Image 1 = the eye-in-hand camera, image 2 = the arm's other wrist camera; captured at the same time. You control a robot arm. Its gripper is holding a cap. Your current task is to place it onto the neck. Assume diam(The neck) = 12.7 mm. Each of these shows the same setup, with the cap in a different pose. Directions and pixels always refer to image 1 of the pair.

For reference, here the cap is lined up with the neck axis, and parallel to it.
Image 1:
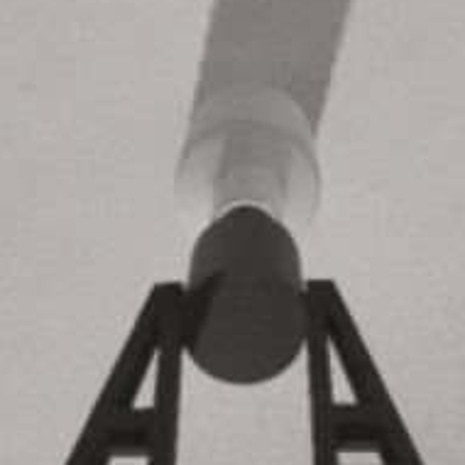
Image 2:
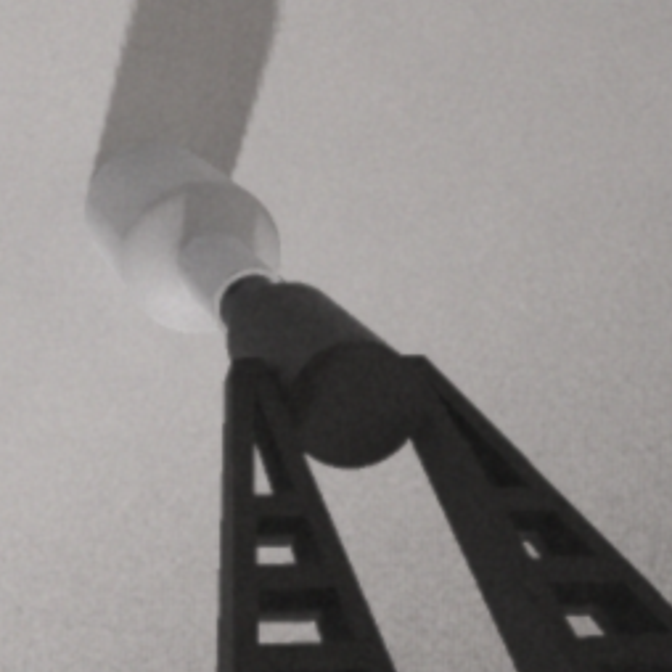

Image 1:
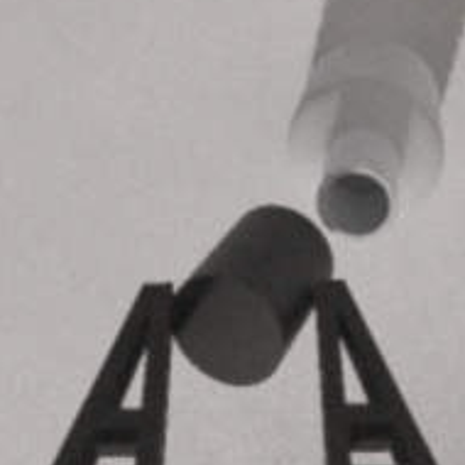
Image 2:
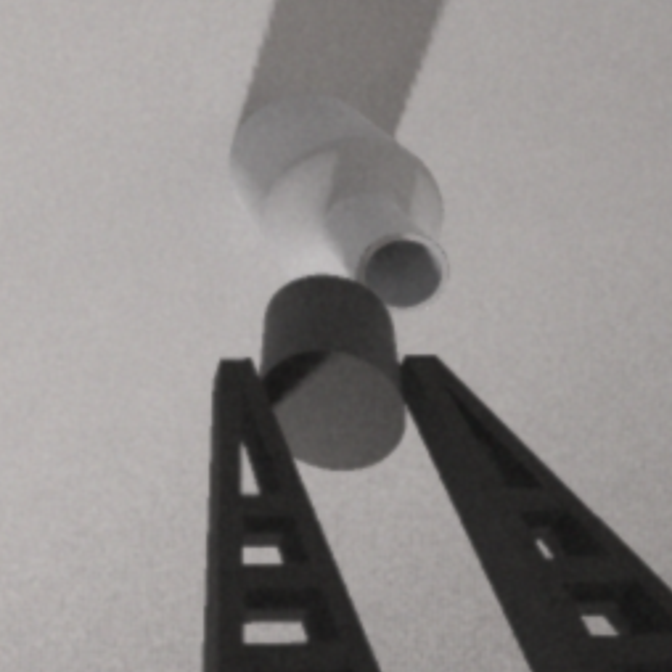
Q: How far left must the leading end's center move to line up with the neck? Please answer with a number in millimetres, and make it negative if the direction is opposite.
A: -9.4
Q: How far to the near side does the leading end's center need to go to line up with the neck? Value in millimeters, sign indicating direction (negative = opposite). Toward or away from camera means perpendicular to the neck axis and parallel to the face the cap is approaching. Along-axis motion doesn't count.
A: 8.9
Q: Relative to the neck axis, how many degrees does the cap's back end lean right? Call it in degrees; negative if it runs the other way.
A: -13

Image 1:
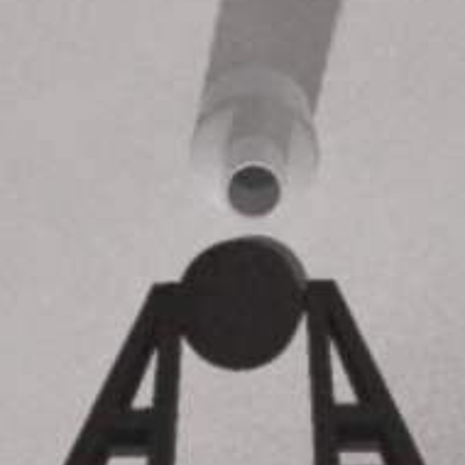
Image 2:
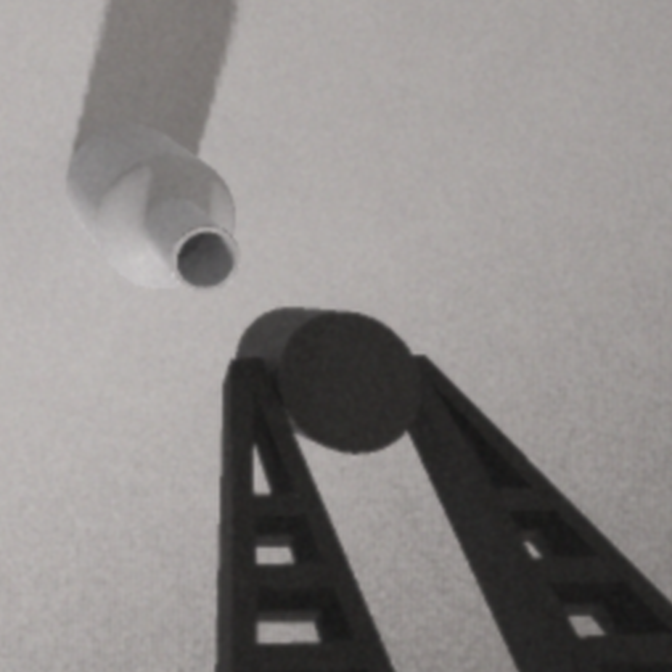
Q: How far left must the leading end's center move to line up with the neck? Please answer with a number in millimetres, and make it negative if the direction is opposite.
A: 0.3
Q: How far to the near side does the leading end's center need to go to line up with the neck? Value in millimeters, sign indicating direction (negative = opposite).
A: 3.1
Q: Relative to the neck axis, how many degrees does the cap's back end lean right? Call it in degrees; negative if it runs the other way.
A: -6

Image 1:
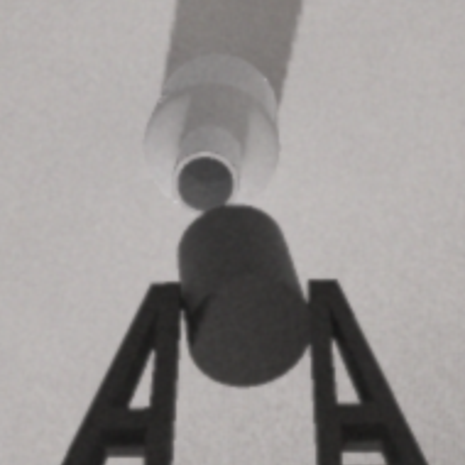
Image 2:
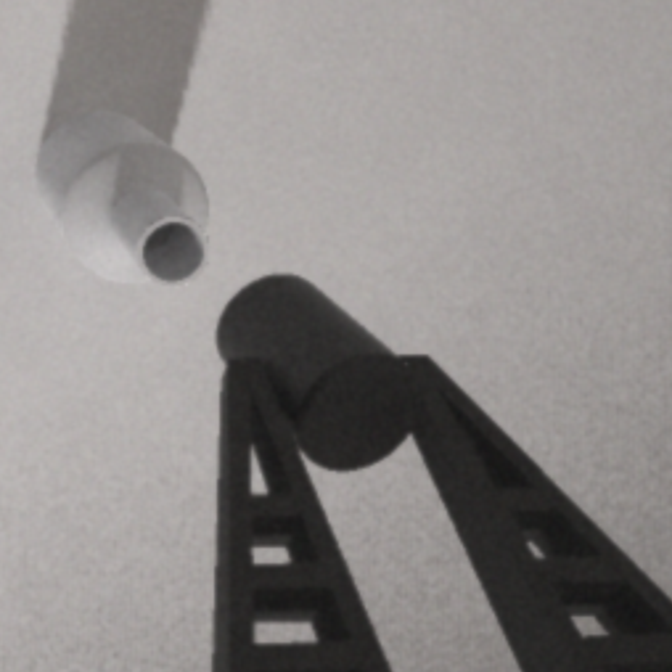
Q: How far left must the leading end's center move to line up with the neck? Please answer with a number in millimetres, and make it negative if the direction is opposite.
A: 5.7
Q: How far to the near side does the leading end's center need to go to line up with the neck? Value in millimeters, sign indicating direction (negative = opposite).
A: 1.2
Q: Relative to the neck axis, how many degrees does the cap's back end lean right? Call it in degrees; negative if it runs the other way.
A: 9

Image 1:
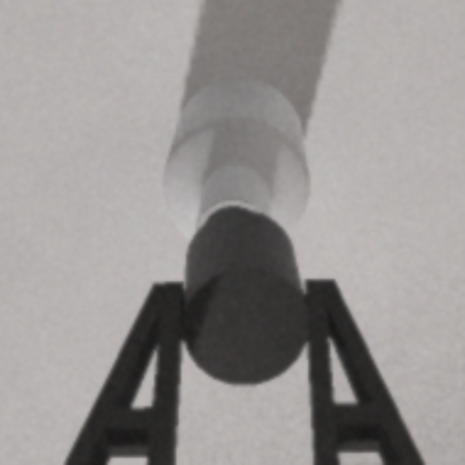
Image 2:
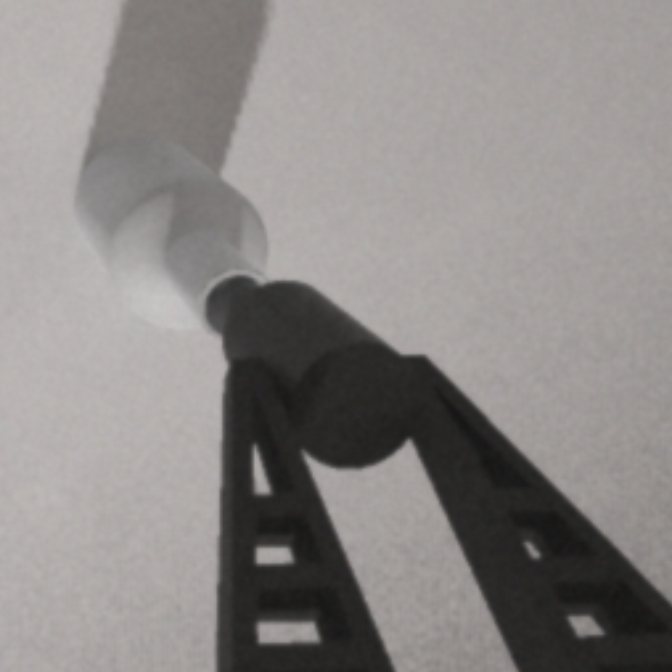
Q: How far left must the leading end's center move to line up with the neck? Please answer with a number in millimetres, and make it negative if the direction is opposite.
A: 1.4
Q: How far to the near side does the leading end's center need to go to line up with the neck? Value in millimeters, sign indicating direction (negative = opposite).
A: -0.8
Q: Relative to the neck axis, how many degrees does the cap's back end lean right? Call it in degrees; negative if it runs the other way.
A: 3

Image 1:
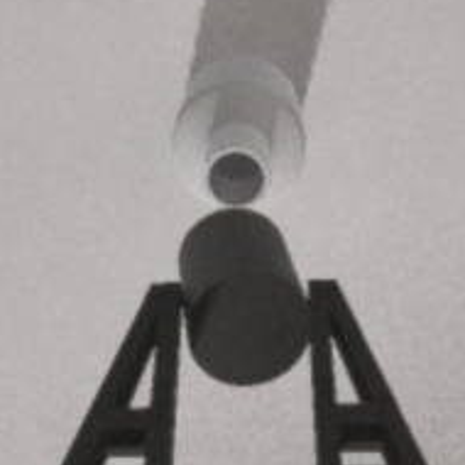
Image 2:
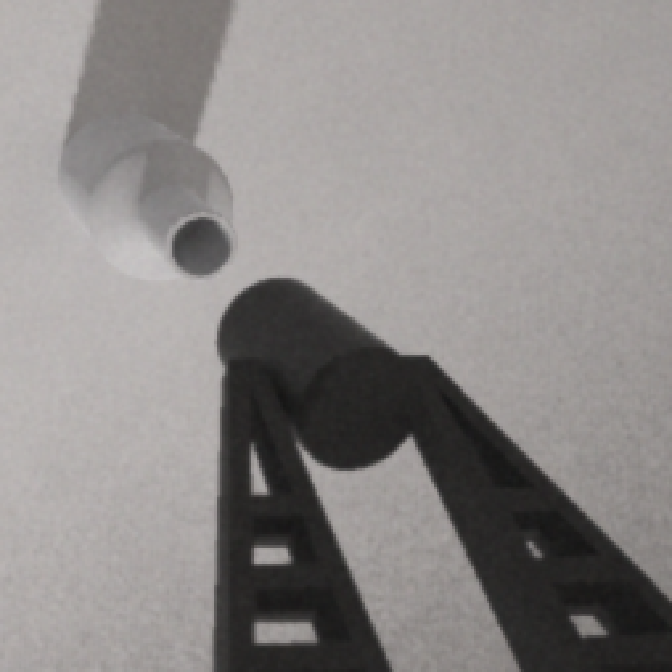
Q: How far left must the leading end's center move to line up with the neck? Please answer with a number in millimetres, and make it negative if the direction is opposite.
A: 0.4
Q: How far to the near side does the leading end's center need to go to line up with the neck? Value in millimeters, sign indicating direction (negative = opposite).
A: 3.3
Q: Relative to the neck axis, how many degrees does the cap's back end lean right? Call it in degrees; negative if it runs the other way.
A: 8
